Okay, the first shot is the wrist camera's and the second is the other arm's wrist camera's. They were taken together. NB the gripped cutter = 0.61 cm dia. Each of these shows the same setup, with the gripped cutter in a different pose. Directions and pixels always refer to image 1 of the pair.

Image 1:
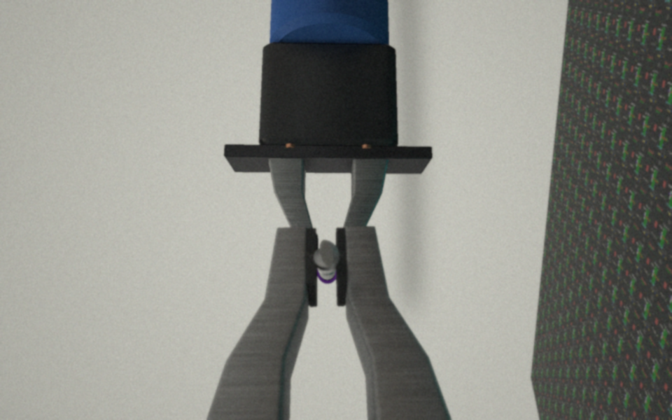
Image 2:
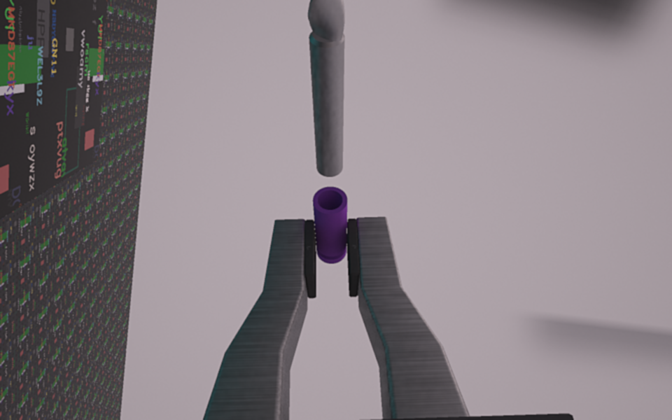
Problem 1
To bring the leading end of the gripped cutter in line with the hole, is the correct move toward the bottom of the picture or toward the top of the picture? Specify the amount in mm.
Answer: 0.0 mm

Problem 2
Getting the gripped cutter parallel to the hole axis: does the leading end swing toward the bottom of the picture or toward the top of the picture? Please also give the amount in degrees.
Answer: up, 1°

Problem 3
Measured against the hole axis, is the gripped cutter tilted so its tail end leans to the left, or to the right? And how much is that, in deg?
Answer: 0°
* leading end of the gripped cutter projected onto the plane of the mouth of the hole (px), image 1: (327, 272)

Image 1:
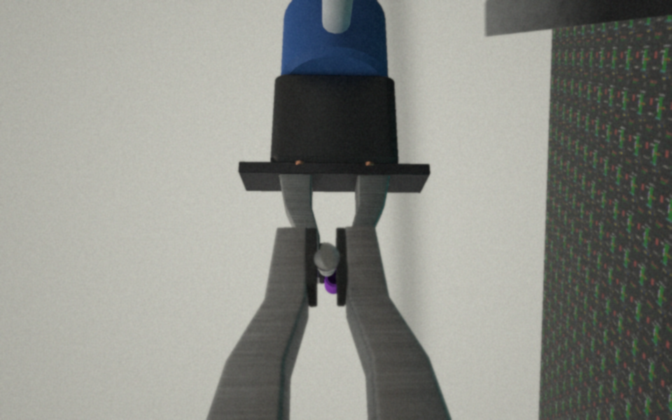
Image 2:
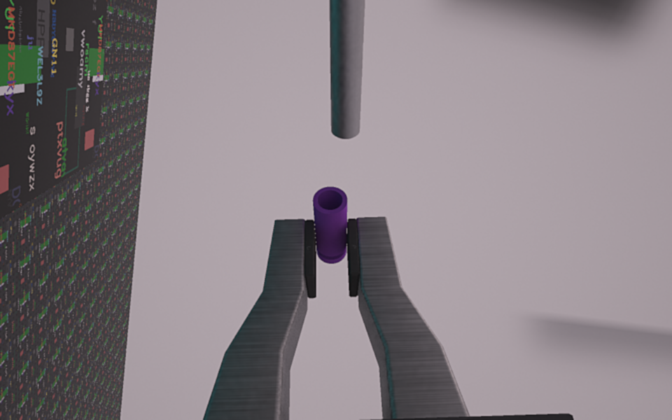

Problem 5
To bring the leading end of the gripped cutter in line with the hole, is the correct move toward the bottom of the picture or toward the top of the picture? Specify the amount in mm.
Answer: up, 0.3 mm

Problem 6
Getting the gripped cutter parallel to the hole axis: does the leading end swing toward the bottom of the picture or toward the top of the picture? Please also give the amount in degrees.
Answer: down, 8°

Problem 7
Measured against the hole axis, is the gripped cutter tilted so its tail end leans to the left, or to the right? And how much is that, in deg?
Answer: 0°
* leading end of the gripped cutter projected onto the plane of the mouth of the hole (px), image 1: (326, 277)

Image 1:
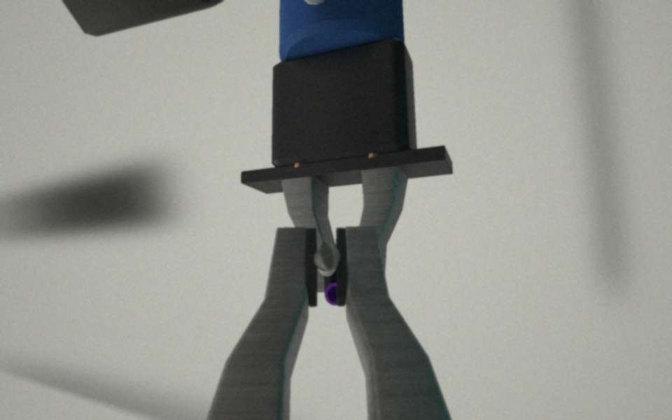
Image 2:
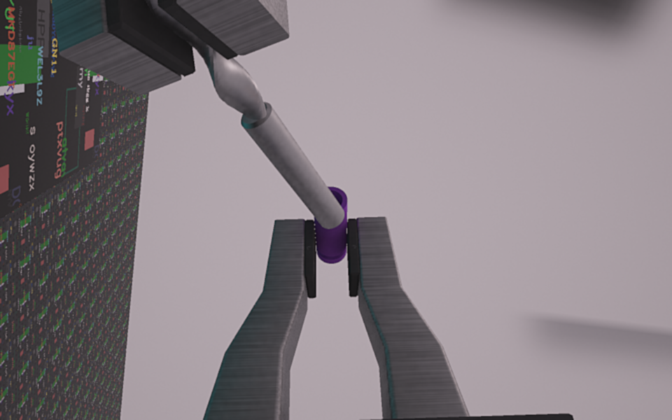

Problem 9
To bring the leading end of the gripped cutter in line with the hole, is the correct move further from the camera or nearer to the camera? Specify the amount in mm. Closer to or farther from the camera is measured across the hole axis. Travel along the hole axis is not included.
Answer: nearer, 0.3 mm

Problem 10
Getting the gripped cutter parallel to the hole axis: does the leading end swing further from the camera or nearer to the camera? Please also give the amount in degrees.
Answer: nearer, 22°

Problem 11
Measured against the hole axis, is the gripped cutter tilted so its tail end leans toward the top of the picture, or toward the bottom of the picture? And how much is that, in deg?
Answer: 0°
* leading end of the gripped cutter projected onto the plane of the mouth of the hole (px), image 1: (332, 268)

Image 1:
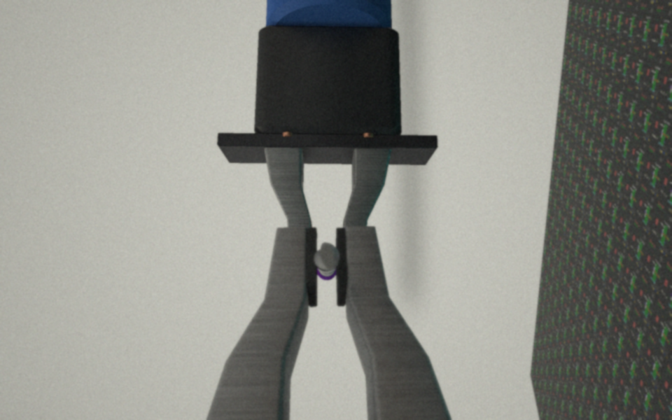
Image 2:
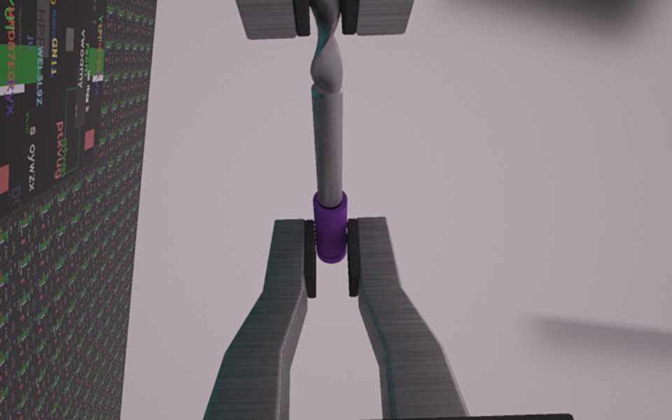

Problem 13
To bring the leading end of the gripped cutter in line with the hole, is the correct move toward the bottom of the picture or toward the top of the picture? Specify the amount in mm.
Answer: 0.0 mm

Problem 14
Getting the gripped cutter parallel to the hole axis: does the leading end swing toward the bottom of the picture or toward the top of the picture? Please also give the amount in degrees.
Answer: 0°

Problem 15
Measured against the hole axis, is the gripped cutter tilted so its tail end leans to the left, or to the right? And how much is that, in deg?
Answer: 0°
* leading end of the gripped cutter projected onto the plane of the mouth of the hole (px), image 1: (326, 268)
